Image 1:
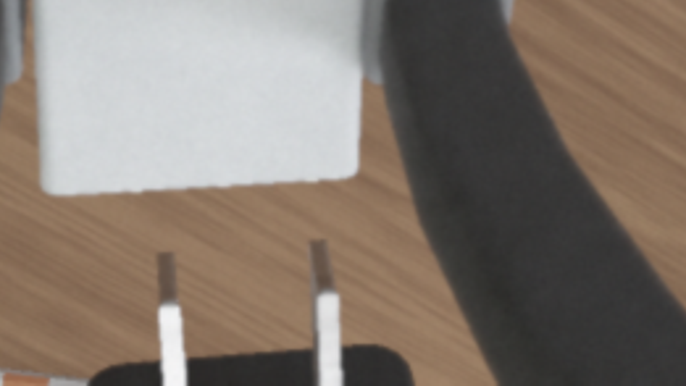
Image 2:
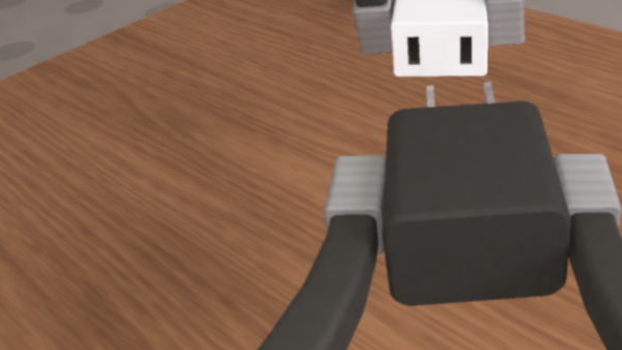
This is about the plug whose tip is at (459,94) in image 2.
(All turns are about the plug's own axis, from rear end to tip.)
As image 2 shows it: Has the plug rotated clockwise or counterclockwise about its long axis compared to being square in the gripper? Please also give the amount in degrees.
1.9° counterclockwise
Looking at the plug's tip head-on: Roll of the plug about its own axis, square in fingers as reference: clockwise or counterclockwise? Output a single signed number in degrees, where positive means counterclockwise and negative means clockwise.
-1.9
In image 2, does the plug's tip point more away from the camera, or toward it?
away
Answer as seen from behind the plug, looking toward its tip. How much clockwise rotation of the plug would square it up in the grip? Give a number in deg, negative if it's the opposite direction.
1.9
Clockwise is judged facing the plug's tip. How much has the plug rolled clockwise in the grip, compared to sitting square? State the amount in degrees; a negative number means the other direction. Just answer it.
1.9
